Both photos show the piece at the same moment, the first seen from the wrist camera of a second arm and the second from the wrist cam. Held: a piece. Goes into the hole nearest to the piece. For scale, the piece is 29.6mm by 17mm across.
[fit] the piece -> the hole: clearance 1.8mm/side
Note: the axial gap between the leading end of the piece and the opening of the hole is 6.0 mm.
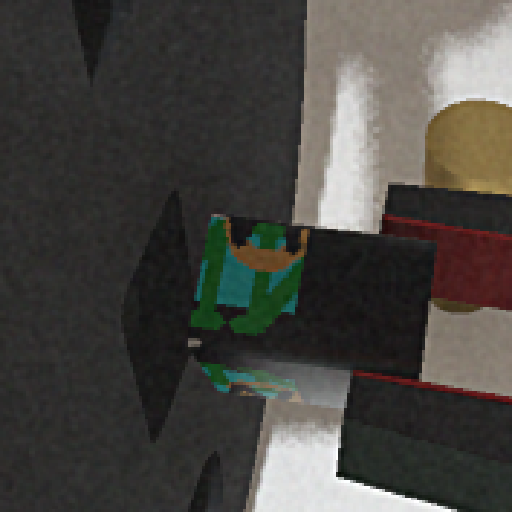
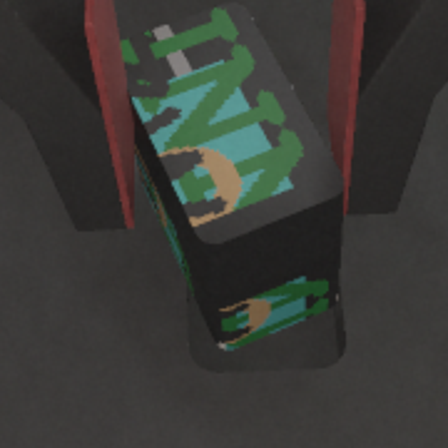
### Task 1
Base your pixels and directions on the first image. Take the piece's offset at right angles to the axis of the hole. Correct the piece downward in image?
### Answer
Yes
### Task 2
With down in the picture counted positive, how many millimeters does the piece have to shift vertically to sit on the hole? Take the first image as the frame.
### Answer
2.9 mm
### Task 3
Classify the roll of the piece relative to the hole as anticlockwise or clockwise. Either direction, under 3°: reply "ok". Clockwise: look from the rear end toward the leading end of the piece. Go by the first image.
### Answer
anticlockwise
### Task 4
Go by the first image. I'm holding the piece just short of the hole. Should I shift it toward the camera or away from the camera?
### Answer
I should shift it toward the camera.
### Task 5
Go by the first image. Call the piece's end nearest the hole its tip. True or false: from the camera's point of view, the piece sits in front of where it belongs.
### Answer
False
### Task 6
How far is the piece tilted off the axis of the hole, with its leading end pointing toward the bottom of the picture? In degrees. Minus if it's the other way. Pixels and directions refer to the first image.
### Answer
4
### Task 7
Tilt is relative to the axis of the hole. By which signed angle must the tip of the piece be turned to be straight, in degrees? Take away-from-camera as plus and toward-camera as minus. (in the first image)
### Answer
+2°
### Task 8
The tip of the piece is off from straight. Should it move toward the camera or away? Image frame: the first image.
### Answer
away
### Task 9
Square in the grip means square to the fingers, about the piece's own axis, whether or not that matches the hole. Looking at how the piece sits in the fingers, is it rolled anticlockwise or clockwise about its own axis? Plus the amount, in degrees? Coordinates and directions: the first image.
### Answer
20° anticlockwise
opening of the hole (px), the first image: (164, 321)
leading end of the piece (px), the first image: (217, 308)
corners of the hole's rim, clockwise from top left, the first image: (177, 177), (199, 330), (153, 452), (117, 309)
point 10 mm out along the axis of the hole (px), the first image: (239, 336)
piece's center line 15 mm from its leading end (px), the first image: (330, 324)
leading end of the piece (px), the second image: (236, 234)
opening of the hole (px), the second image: (261, 256)
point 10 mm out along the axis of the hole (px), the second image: (264, 219)
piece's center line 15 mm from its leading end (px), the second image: (229, 173)
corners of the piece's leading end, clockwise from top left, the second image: (136, 171), (250, 127), (344, 302), (220, 355)
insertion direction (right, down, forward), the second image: [-0.03, 0.54, 0.84]
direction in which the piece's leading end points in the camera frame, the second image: [0.04, 0.53, 0.84]
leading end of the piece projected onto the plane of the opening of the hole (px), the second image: (235, 256)
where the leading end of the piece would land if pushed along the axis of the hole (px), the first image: (173, 300)
